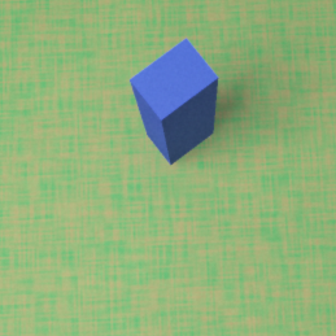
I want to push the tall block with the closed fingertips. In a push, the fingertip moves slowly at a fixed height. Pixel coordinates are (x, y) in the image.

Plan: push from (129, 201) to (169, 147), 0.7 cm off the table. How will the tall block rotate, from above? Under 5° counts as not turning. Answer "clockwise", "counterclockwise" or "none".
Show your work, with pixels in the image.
In the image, it goes mostly up.
The center of mass is at (177, 110). Projected to the push's height, it's at (179, 131).
The push's line passes through the center of mass.
Pushing up, through the center of mass, slides it with almost no turn.
Answer: none
